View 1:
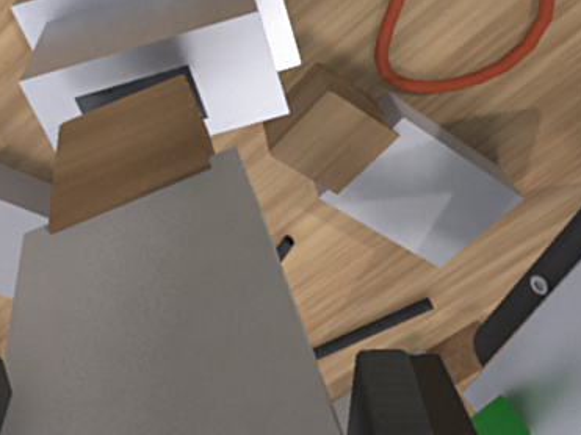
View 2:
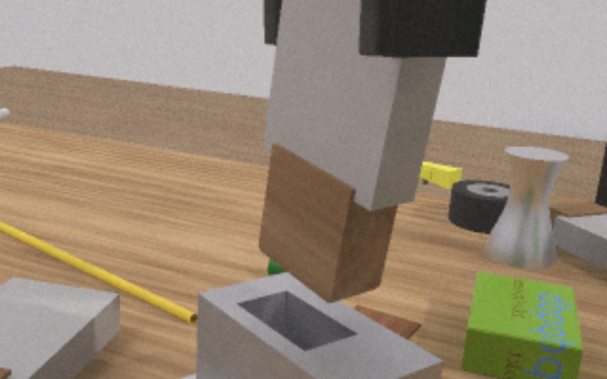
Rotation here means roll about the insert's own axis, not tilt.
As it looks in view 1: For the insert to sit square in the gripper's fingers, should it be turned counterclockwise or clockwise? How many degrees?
clockwise, 17°

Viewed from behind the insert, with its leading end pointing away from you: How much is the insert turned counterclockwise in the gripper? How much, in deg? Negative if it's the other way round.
17

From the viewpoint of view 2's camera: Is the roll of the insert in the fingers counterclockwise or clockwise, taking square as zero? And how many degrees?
counterclockwise, 17°

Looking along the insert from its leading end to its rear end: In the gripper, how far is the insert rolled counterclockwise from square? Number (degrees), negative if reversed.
-17
